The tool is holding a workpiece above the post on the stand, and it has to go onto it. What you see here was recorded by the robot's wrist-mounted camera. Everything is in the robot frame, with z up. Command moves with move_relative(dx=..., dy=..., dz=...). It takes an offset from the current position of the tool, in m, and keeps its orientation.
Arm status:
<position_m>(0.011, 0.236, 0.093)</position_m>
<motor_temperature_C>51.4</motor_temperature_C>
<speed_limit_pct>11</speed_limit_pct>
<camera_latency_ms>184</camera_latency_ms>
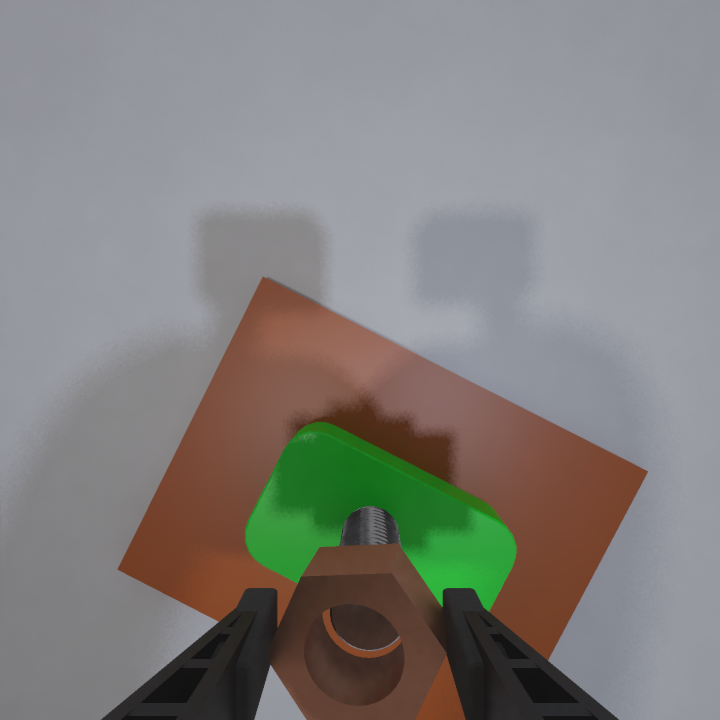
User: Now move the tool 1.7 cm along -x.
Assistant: move_relative(dx=-0.017, dy=0.000, dz=0.000)
